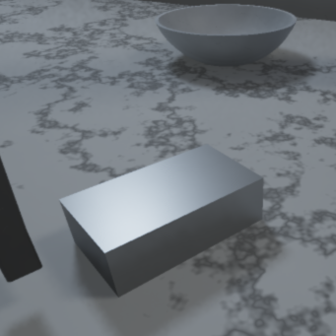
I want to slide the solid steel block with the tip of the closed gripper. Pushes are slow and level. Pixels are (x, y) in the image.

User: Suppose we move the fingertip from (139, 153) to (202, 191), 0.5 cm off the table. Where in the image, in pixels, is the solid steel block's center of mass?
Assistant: (168, 210)

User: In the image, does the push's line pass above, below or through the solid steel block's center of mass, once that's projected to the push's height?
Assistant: Above it

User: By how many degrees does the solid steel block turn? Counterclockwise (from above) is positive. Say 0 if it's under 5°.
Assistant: -25
